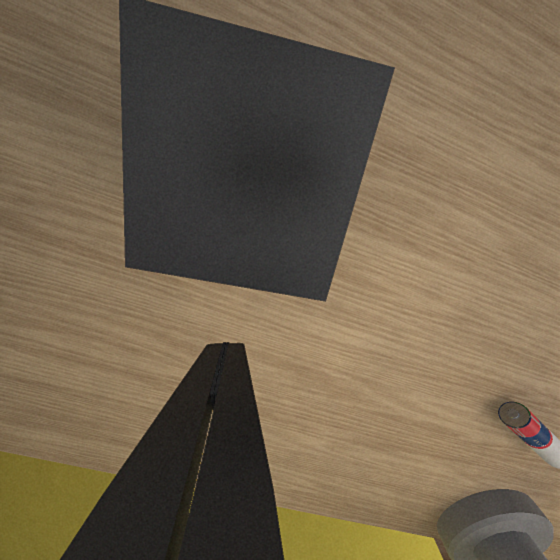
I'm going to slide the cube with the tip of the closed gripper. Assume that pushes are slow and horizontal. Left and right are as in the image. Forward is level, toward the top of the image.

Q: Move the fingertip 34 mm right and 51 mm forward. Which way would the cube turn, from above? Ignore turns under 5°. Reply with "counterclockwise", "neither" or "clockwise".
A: counterclockwise
